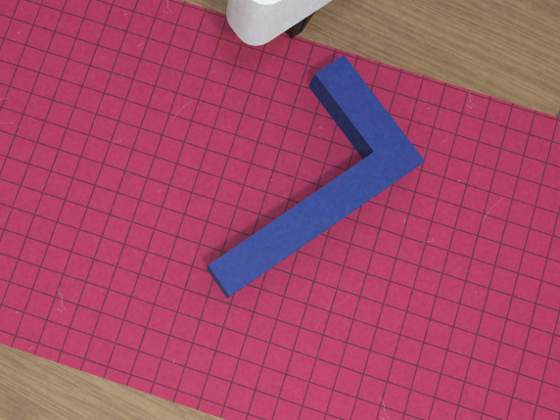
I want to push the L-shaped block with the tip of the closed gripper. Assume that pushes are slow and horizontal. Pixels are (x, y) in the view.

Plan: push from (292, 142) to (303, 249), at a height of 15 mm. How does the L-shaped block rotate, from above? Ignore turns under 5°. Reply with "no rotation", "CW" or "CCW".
CCW
